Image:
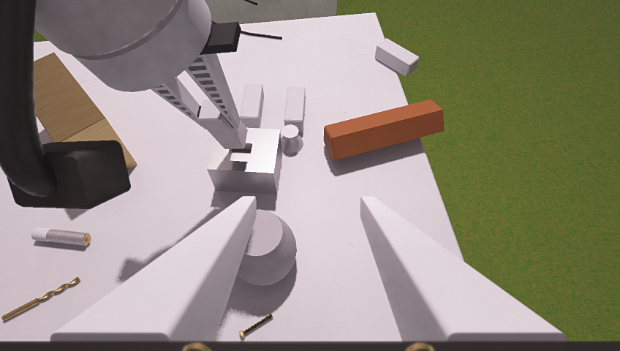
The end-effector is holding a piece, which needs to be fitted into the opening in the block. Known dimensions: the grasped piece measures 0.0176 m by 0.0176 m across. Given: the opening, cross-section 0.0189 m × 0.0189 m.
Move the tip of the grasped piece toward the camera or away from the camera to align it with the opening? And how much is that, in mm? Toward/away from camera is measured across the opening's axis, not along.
0.5 mm away
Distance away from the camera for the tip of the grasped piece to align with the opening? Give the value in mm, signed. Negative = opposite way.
0.5
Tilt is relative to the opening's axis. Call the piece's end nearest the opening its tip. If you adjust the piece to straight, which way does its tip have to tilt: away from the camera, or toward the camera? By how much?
Toward the camera, 5 degrees
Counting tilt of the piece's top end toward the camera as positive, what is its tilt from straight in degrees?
5°
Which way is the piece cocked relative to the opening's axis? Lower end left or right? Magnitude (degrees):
14 deg right
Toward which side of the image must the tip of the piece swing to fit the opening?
Left
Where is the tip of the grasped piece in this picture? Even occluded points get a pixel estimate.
[236, 139]
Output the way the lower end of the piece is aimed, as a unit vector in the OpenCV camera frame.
[0.22, 0.39, 0.89]
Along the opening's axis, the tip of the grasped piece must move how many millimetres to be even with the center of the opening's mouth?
17.0 mm
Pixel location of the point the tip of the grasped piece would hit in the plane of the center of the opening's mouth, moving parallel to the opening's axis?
[239, 152]
